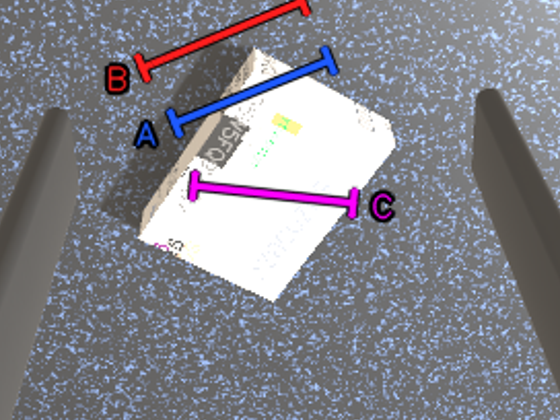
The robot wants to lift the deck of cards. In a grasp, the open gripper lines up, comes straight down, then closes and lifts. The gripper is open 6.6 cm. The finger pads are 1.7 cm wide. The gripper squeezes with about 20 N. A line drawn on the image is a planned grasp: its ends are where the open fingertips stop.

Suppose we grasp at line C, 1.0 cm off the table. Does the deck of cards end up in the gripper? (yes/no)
no
